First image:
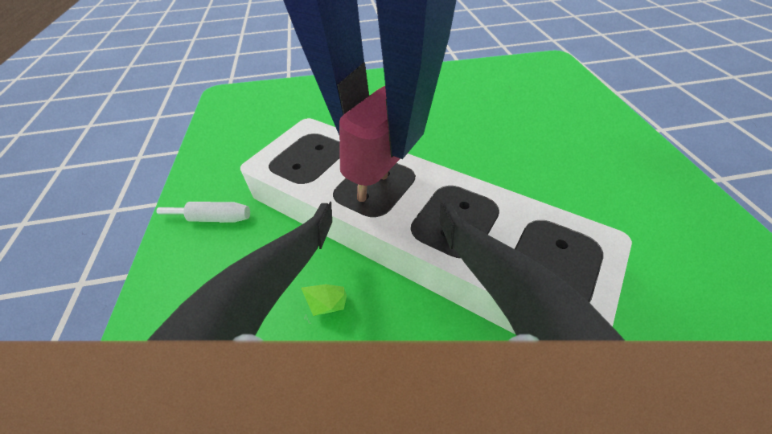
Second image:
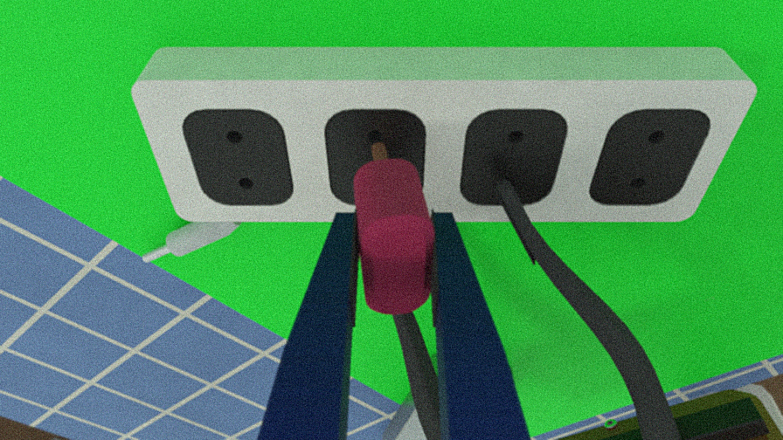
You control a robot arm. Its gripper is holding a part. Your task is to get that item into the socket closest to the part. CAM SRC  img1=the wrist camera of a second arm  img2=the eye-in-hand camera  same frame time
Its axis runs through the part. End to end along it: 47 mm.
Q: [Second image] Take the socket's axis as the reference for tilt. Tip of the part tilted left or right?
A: Left
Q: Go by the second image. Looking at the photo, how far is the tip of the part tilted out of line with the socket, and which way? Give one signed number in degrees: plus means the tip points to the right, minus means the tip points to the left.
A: -8°
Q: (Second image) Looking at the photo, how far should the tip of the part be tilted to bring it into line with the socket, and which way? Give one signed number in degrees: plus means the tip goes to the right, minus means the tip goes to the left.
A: 8°
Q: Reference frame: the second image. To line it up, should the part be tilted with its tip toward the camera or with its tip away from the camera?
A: Tilt it 3° with its tip toward the camera.
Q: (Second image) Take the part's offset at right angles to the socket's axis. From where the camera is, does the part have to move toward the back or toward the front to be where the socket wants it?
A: front
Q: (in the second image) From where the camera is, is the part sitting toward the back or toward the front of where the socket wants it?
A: back
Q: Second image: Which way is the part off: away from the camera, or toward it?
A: away
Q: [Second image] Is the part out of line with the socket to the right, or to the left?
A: right
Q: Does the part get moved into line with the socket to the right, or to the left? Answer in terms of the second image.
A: left
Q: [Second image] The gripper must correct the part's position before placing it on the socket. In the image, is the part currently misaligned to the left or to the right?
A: To the right
